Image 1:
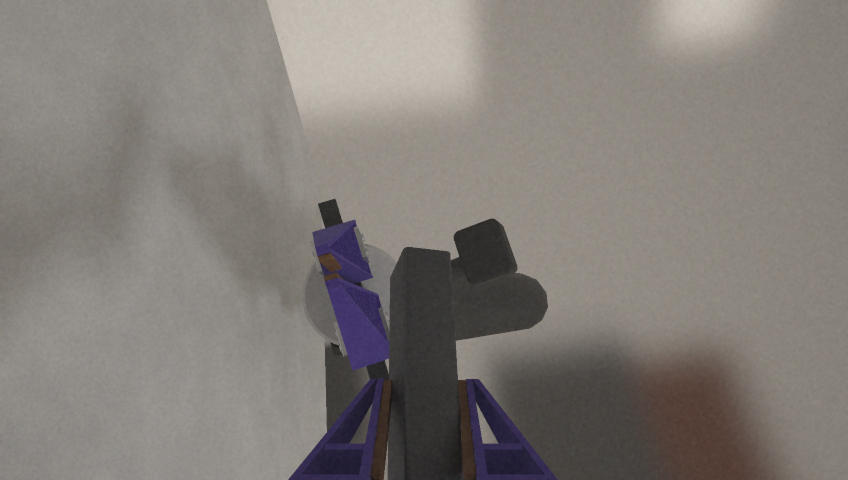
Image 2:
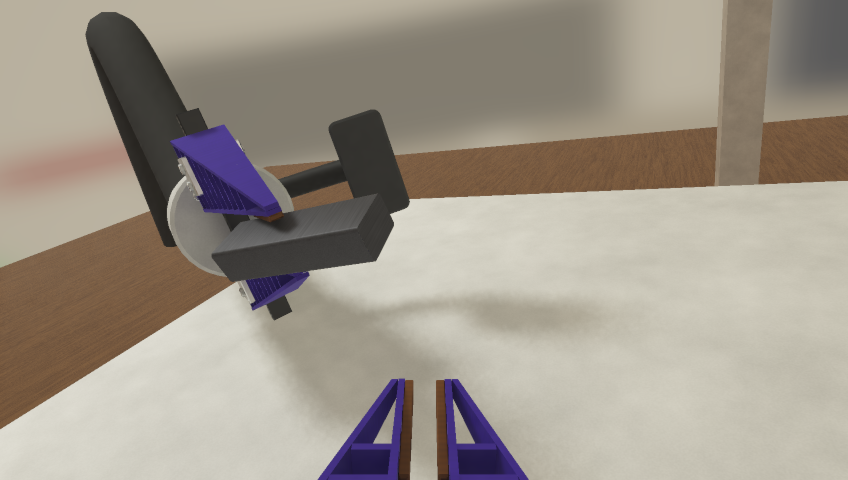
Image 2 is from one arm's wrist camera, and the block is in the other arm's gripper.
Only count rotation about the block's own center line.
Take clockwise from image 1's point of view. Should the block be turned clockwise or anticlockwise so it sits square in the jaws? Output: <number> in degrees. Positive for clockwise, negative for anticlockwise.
-15
